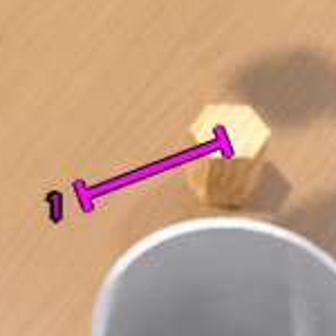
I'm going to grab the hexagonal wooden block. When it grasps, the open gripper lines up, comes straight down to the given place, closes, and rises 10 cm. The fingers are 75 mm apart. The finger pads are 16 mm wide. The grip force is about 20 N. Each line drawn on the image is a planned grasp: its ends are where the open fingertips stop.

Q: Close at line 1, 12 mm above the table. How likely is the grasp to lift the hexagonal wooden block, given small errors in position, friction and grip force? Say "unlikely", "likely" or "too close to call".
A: unlikely
